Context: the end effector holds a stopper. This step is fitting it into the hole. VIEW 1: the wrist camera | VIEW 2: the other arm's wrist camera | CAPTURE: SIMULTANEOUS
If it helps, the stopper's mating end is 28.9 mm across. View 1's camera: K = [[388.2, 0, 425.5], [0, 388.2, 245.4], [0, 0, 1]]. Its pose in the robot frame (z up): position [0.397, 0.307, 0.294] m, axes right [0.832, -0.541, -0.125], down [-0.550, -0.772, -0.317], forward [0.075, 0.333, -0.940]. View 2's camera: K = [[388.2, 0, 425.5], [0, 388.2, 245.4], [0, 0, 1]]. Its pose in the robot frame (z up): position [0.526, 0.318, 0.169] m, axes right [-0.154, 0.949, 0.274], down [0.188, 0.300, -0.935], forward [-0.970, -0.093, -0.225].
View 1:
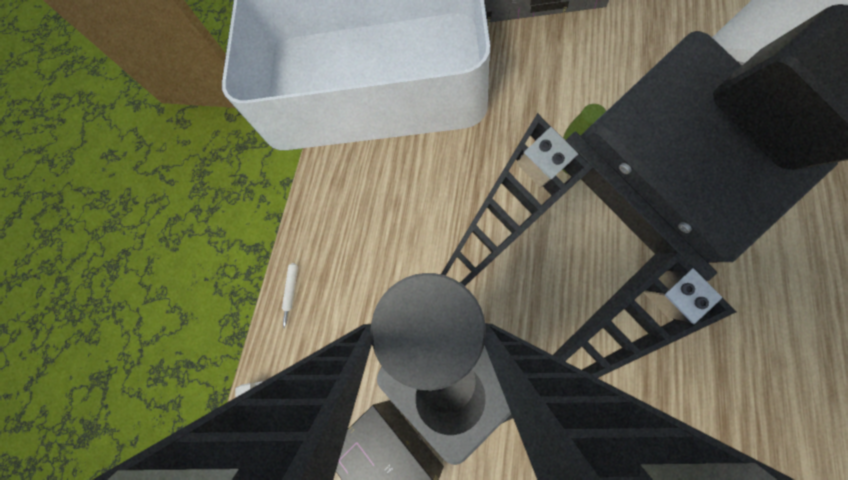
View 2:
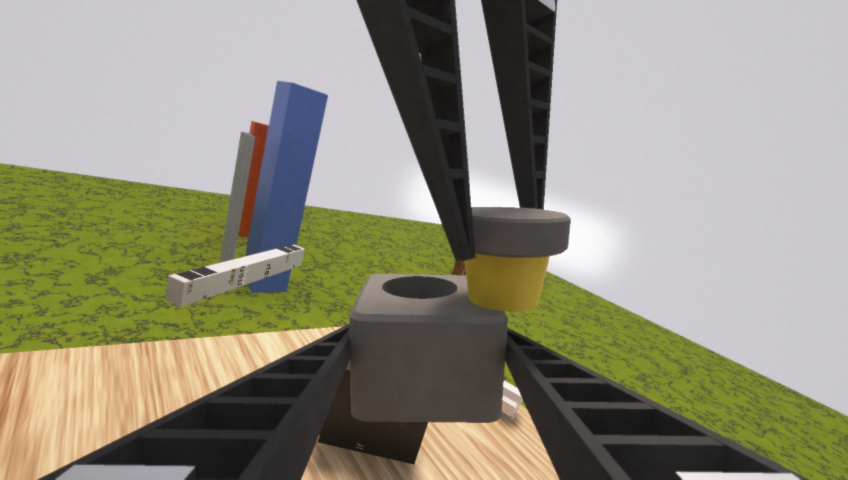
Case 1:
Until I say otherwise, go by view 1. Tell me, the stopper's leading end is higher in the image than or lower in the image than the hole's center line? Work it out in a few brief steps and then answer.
Leading end at [426, 323], hole at [450, 398]
Gap along the axis ≈ 0.1 mm
Pushed straight in, it lands at [426, 323]
Its miss has a component of 75.6 px toward the top of the picture
Scale that way ≈ 2.42 px/mm
Offset = 75.6 / 2.42 = 31.2 mm
Answer: Higher
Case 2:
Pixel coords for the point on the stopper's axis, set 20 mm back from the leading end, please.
[427, 327]
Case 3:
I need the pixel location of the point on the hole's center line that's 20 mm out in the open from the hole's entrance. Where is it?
[454, 413]
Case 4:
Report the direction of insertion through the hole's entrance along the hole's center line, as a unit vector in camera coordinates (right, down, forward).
[-0.02, 0.11, 0.99]
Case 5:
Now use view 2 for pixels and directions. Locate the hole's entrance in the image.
[419, 286]
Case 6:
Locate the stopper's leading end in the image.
[502, 299]
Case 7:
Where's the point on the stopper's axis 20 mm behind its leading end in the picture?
[506, 244]
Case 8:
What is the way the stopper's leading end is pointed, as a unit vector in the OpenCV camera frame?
[-0.02, 0.98, 0.19]
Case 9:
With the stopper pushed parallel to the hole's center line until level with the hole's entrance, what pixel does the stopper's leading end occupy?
[502, 299]
